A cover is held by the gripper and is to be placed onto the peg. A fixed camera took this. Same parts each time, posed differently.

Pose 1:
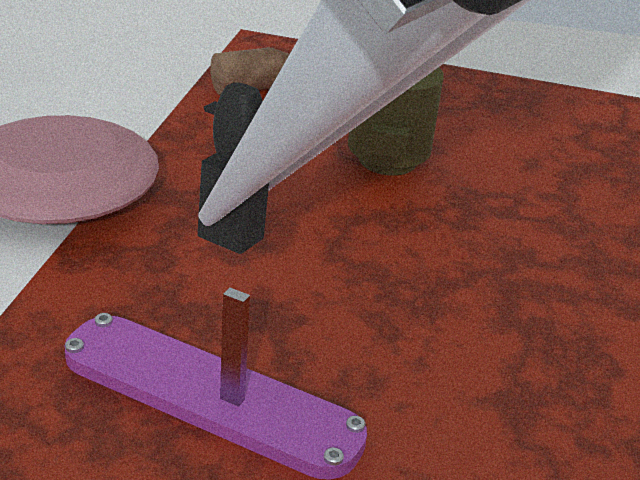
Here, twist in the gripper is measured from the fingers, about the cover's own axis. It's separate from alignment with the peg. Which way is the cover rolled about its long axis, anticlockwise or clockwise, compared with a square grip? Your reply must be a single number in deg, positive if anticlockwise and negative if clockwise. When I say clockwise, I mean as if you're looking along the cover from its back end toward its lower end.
6

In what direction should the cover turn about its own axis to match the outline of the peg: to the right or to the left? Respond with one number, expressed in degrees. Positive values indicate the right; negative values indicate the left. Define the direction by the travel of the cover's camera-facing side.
4

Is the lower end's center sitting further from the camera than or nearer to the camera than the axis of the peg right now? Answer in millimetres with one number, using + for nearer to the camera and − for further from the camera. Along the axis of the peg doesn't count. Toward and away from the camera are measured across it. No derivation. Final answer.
-1

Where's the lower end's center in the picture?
(230, 237)

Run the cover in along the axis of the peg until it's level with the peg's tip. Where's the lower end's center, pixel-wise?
(228, 291)

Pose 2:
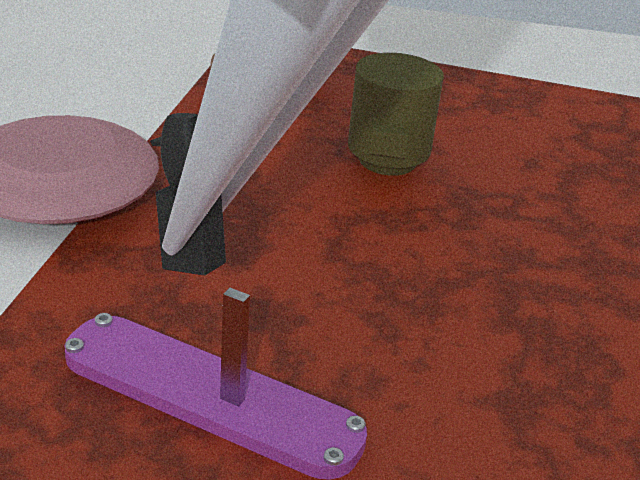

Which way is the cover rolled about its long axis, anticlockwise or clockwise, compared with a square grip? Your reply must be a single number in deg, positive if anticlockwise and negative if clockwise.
1

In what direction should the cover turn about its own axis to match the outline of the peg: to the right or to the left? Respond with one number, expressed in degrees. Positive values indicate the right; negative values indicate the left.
0

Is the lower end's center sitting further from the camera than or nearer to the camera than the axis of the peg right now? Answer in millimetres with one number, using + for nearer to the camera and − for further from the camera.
-8

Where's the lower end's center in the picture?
(194, 266)

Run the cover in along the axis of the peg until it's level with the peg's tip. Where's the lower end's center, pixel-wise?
(194, 278)

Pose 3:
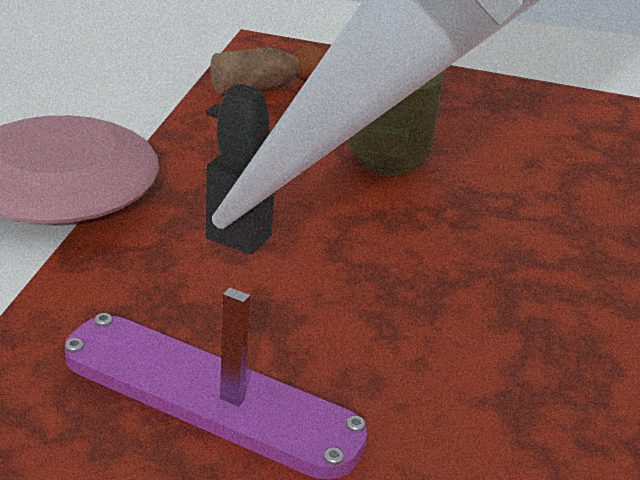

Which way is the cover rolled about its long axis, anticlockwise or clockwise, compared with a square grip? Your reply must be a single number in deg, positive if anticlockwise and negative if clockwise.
0

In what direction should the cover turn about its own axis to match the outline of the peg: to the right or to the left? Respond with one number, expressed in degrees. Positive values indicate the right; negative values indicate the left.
0

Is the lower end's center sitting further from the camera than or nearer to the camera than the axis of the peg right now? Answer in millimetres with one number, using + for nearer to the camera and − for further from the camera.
0

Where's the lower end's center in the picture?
(238, 236)

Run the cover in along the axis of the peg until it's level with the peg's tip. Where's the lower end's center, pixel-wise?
(236, 294)

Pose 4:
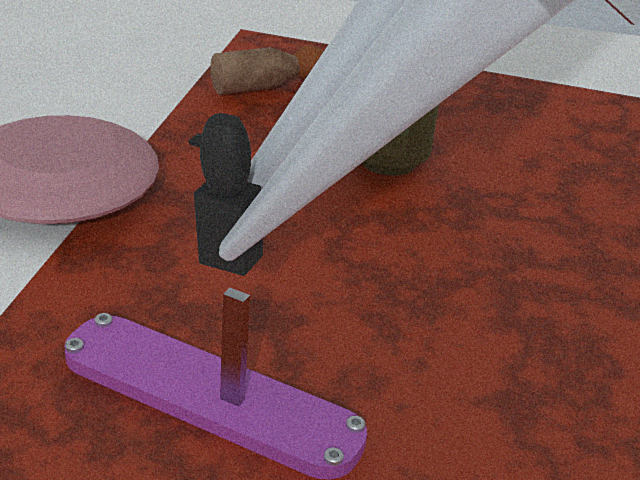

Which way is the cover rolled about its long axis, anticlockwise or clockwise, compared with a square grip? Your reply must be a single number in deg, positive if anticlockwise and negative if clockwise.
-27

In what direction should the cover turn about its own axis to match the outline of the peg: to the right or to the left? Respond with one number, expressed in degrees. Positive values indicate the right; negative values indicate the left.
-2

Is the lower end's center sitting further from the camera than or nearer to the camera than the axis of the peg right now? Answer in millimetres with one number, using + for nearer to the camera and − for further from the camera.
-4

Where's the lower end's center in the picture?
(231, 259)

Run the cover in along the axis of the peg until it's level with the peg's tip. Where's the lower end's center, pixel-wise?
(230, 286)

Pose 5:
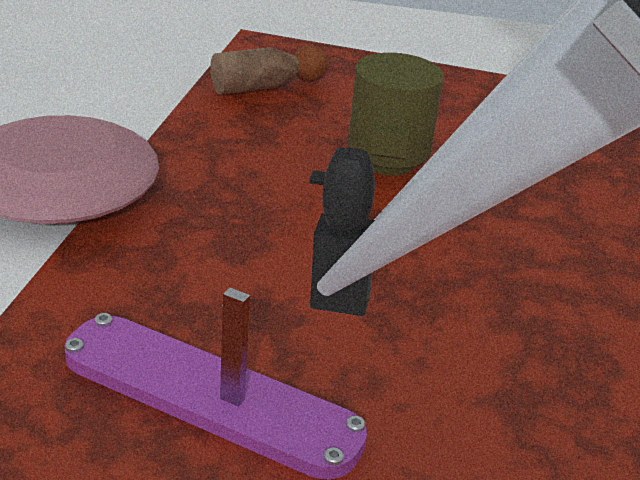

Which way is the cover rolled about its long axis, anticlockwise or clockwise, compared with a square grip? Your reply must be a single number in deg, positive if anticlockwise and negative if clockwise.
16

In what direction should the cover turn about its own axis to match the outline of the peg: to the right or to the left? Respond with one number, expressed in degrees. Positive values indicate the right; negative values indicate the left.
-16

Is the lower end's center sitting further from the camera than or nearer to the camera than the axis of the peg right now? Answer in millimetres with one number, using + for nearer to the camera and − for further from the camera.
14

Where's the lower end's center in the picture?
(340, 300)

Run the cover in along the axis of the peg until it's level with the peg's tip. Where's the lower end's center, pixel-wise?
(337, 331)

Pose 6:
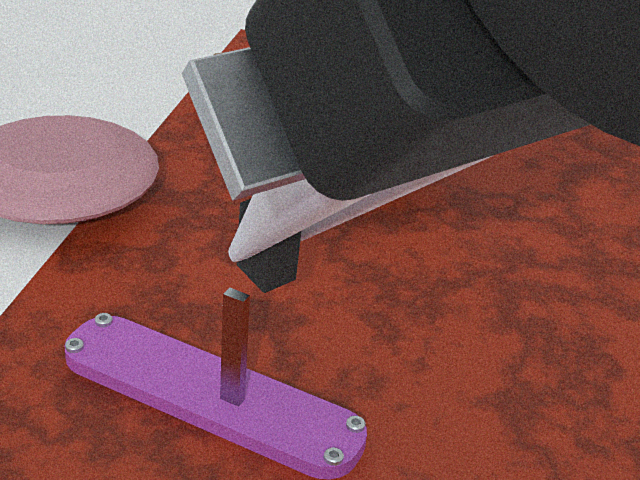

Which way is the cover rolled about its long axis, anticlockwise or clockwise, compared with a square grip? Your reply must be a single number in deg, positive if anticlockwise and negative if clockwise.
5

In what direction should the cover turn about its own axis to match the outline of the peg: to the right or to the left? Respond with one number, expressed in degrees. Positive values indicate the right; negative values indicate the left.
26

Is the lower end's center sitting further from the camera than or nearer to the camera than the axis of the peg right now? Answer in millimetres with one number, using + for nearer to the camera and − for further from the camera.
-9

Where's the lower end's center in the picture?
(266, 272)

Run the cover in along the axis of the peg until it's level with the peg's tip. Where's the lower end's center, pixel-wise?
(265, 278)

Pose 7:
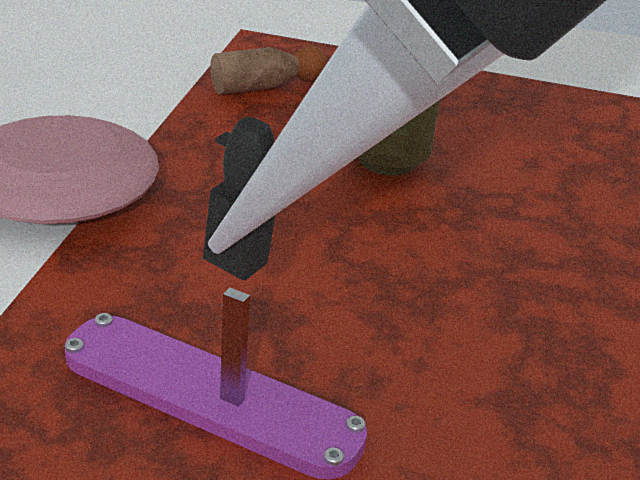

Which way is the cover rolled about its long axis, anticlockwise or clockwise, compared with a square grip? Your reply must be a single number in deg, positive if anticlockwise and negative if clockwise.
0

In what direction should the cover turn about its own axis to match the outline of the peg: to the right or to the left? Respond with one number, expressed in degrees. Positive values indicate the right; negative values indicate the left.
6

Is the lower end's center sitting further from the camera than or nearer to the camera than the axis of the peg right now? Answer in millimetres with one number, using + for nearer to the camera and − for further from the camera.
-1

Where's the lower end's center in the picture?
(235, 260)

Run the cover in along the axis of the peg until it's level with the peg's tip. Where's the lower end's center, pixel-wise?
(234, 291)

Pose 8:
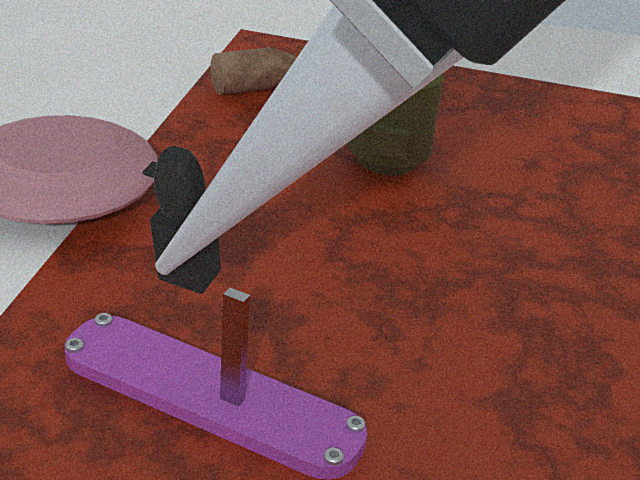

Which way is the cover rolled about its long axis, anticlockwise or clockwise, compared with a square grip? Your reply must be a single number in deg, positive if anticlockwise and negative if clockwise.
0

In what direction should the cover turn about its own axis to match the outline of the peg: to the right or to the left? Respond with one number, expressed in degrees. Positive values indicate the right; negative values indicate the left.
-2

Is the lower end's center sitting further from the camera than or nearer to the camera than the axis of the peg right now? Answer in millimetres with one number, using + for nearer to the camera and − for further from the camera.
-8

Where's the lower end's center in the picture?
(190, 274)

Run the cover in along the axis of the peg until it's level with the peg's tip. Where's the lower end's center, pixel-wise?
(190, 277)
